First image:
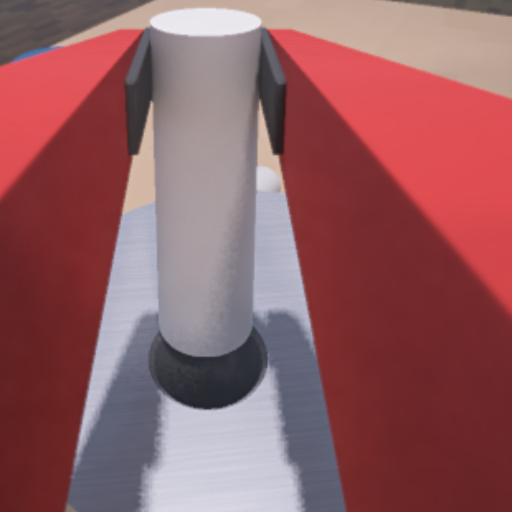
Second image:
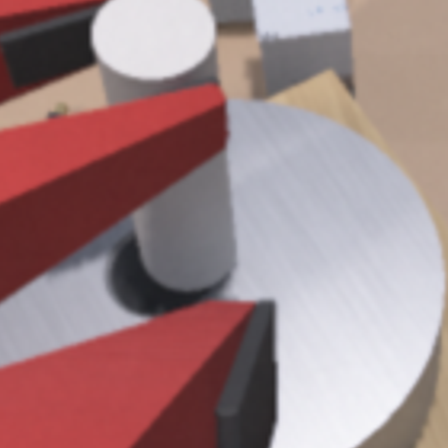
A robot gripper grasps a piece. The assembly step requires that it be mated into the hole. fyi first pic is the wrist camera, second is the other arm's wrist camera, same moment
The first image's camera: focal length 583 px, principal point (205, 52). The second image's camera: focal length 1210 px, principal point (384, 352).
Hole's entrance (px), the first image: (208, 354)
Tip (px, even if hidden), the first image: (205, 323)
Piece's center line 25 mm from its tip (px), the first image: (205, 231)
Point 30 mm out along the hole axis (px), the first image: (207, 245)
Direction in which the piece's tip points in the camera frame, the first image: [0.00, 0.95, 0.30]
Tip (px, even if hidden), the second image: (189, 252)
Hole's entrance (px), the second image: (161, 269)
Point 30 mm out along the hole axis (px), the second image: (135, 195)
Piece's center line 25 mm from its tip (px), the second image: (179, 189)
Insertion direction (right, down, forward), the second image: [0.02, 0.45, 0.89]
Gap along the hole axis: 1 mm
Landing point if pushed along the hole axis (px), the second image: (190, 255)
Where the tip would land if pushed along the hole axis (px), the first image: (205, 327)
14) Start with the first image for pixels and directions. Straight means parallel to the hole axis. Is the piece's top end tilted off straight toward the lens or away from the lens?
Away from the lens, 4 degrees.
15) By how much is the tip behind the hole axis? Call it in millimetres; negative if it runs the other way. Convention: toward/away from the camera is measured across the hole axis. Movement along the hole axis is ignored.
8
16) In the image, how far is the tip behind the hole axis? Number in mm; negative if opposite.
8
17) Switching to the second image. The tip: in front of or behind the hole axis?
Behind
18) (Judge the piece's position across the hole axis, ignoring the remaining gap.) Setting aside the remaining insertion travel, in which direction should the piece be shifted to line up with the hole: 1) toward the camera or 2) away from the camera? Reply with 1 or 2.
1
